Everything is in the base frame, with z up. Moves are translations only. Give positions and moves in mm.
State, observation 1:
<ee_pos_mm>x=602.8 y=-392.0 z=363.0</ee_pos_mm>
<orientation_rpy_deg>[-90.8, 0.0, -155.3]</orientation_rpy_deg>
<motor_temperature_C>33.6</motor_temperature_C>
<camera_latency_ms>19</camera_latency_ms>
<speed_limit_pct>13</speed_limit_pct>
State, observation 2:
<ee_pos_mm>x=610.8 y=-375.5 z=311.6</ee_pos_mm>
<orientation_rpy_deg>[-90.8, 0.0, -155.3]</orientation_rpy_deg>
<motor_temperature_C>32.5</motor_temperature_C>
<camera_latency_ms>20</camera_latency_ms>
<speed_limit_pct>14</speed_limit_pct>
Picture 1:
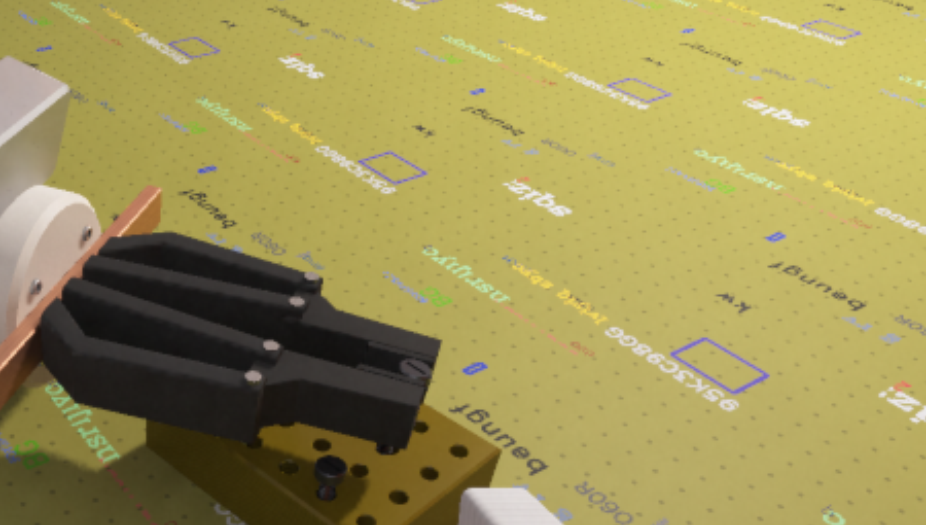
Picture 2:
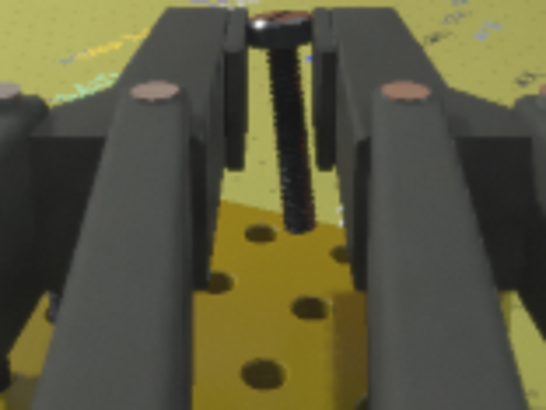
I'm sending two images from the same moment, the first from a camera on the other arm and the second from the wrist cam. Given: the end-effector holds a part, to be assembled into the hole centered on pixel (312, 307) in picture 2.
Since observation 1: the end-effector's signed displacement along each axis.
x=8.0 y=16.5 z=-51.4
